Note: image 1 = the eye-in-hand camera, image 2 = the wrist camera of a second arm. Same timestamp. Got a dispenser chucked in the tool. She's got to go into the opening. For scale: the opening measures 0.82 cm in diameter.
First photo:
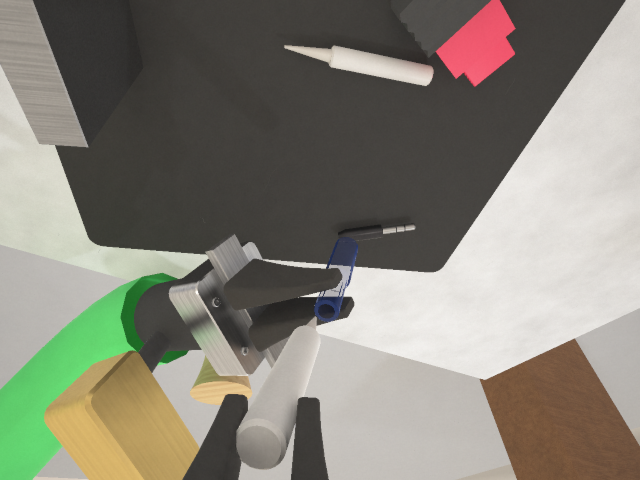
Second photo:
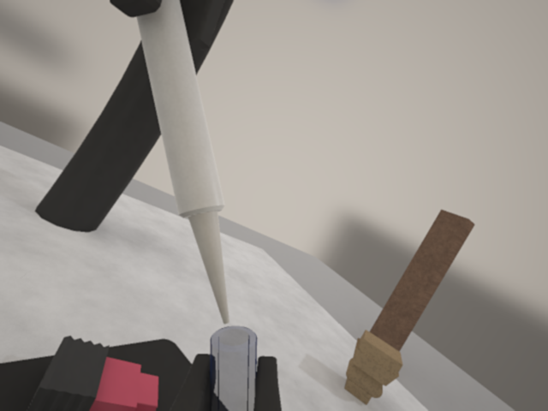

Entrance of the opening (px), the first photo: (326, 311)
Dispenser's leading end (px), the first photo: (315, 318)
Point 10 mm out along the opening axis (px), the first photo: (322, 323)
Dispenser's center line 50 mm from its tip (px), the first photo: (295, 363)
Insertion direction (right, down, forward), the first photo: [0.19, -0.38, 0.90]
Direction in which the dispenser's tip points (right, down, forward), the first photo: [0.12, -0.09, 0.99]
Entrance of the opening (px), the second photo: (233, 336)
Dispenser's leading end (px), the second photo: (226, 322)
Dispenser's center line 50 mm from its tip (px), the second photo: (185, 131)
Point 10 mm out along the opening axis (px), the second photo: (234, 300)
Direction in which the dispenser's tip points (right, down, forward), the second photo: [0.23, 0.97, -0.06]
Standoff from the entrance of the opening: 6.0 mm
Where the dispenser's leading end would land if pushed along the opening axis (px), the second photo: (226, 345)
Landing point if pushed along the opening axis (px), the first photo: (317, 310)
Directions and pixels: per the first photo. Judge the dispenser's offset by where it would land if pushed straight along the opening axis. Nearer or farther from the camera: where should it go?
nearer
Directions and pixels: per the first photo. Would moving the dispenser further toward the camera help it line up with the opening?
Yes
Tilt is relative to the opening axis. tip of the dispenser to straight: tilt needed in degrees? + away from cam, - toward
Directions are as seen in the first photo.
-18°
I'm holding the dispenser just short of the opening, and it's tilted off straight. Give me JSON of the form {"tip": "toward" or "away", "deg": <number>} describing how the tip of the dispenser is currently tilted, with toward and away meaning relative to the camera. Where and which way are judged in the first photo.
{"tip": "away", "deg": 18}
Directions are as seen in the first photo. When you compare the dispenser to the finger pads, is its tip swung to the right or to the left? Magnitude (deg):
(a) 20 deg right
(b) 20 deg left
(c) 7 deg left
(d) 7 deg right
d
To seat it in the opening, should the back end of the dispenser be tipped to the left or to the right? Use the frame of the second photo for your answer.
right
